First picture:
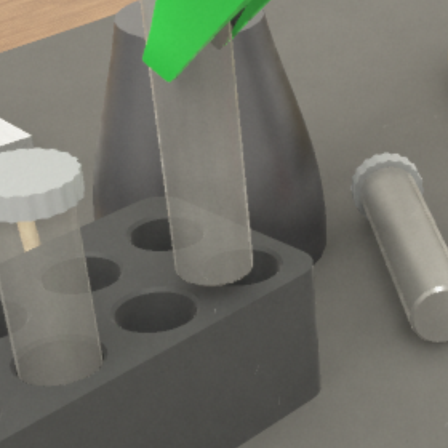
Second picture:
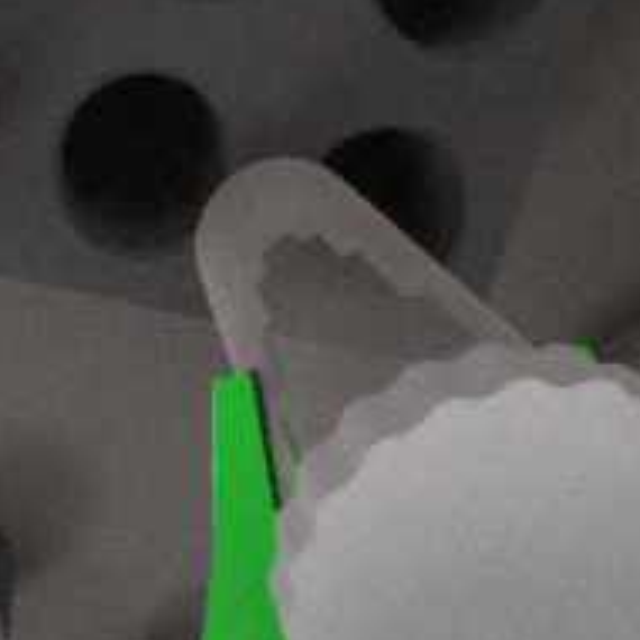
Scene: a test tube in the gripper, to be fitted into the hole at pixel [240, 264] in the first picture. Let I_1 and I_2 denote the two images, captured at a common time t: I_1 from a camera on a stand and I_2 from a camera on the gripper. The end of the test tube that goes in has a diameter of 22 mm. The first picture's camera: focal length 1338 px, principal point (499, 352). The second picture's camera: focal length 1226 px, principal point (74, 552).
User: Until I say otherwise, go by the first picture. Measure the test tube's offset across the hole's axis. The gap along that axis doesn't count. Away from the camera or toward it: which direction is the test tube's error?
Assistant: Toward the camera.
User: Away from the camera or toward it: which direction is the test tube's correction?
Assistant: Away from the camera.
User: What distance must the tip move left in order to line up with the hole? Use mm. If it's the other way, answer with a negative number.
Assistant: -8
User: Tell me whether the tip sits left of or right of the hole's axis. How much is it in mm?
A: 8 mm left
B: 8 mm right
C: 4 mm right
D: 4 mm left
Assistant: A
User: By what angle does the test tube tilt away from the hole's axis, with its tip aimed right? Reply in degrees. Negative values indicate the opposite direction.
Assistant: 0
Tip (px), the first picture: (214, 268)
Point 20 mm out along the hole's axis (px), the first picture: (234, 204)
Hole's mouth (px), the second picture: (382, 218)
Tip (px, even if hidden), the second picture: (278, 243)
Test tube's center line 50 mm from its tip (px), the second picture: (354, 355)
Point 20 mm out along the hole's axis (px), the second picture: (418, 250)
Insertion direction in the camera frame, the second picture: [0.01, -0.44, 0.90]
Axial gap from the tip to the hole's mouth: 7 mm
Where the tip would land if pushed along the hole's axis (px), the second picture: (271, 233)
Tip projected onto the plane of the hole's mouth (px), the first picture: (217, 288)
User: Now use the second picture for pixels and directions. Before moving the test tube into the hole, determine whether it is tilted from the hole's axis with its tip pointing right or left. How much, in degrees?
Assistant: 0°
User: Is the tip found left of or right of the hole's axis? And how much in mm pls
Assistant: Left, 15 mm
